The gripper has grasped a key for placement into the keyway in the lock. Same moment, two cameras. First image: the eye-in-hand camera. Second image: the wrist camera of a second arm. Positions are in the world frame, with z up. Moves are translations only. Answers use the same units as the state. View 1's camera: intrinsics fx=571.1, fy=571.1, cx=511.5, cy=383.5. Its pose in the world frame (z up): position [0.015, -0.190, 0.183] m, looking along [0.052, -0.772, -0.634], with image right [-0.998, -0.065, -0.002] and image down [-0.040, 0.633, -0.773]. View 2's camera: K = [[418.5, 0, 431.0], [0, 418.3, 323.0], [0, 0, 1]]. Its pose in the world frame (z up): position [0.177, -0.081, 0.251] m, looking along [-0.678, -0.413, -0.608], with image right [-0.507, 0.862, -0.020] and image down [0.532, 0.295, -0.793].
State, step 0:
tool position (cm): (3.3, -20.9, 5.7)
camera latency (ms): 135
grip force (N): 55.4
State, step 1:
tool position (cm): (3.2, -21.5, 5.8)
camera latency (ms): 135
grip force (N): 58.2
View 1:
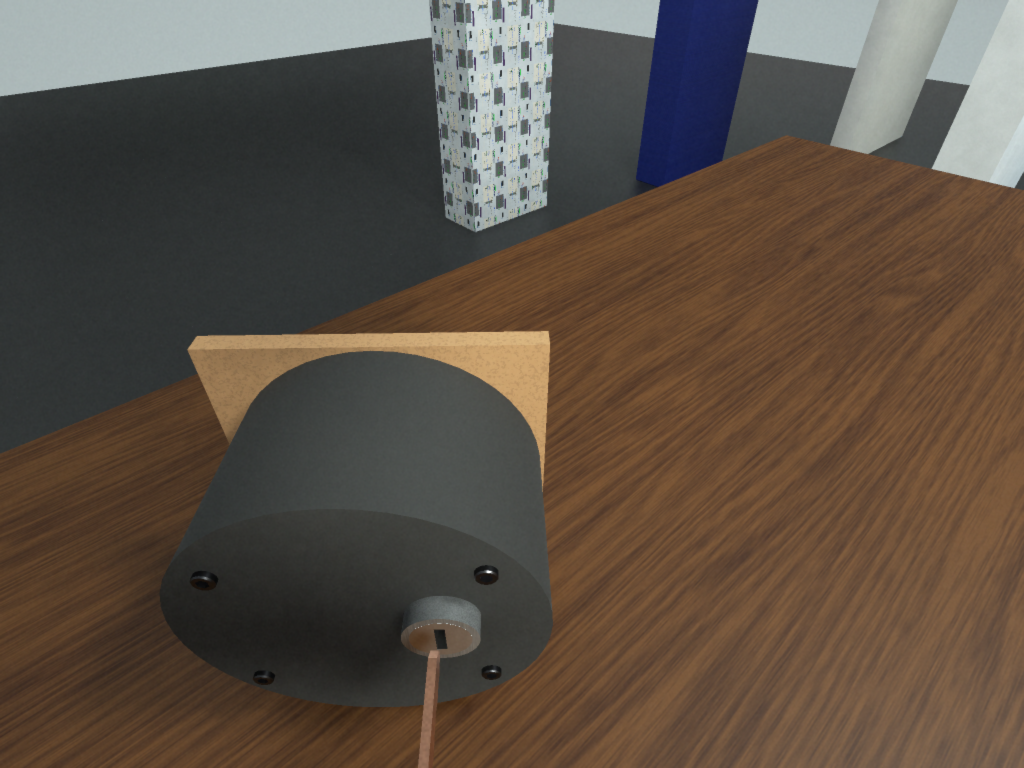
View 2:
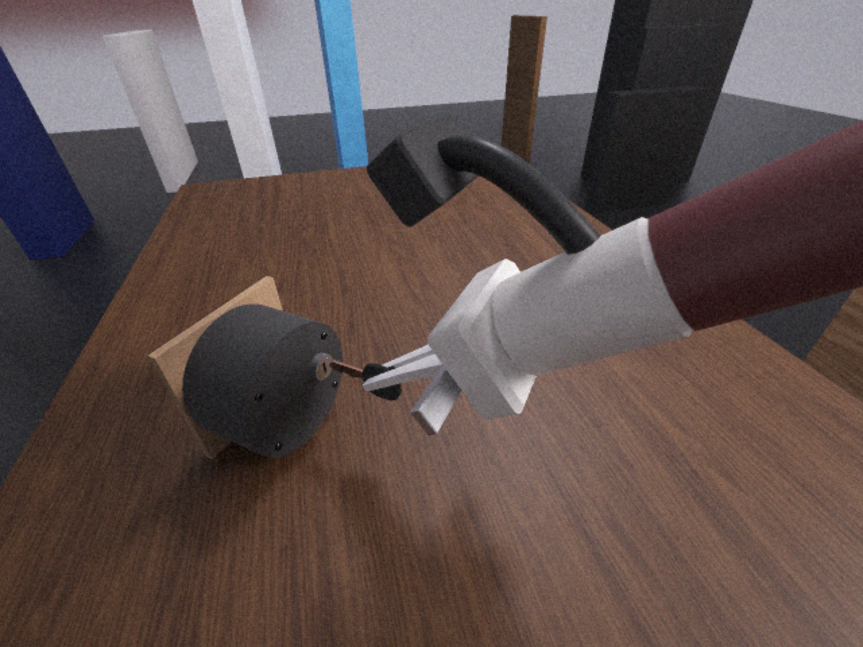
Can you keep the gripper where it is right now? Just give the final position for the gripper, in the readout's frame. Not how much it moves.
(3.2, -21.5, 5.8)
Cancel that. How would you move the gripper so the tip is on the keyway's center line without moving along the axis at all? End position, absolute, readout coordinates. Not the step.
(3.2, -21.5, 5.2)
